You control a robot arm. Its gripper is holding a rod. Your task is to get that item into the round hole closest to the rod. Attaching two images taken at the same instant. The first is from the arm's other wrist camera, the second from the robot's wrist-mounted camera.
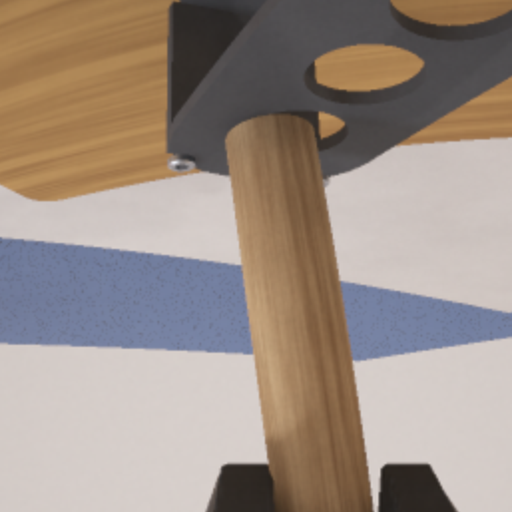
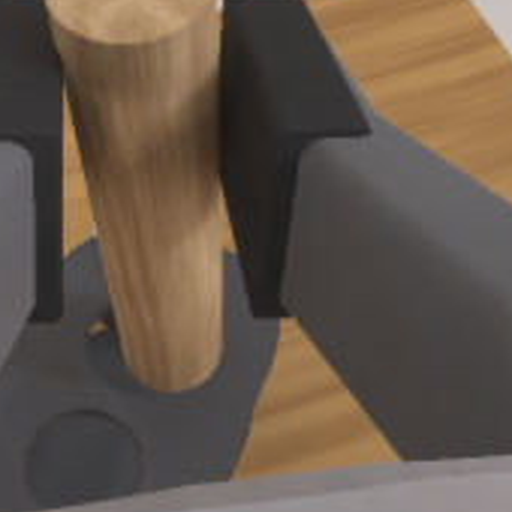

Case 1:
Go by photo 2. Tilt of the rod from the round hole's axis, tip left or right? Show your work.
Tip at (172, 347)
50 mm back along its center line: (156, 203)
If it were straight, that would be at (191, 180)
The difference has a component of 33.5 px left
At about 7.95 px/mm, that's 33.5 / 7.95 = 4.2 mm
Its back end leans asin(4.2 / 50) = 5° that way, so its tip points right
Final answer: right

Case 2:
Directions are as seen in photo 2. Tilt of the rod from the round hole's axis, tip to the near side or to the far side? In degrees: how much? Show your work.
Tip at (172, 347)
50 mm back along its center line: (156, 203)
If it were straight, that would be at (191, 180)
The difference has a component of 23.6 px to the near side
At about 6.53 px/mm, that's 23.6 / 6.53 = 3.6 mm
Its back end leans asin(3.6 / 50) = 4° that way, so its tip points to the far side
Final answer: far side, 4°

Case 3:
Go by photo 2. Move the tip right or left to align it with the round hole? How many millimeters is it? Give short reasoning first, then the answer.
Tip at (172, 347), round hole at (143, 344)
Gap along the axis ≈ 1.0 mm
Pushed straight in, it lands at (172, 350)
Its miss has a component of 29.0 px right
Scale that way ≈ 6.01 px/mm
Offset = 29.0 / 6.01 = 4.8 mm
Final answer: left, 4.8 mm
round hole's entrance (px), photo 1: (295, 134)
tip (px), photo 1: (269, 136)
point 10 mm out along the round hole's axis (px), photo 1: (298, 183)
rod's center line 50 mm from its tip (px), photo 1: (310, 408)
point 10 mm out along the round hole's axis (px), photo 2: (145, 318)
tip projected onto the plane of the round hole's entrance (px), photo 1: (269, 131)

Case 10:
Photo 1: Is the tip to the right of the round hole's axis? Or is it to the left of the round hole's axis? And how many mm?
left, 4.6 mm

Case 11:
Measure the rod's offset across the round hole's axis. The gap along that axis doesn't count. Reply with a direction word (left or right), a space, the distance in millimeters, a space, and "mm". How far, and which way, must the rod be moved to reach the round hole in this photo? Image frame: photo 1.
right 4.6 mm
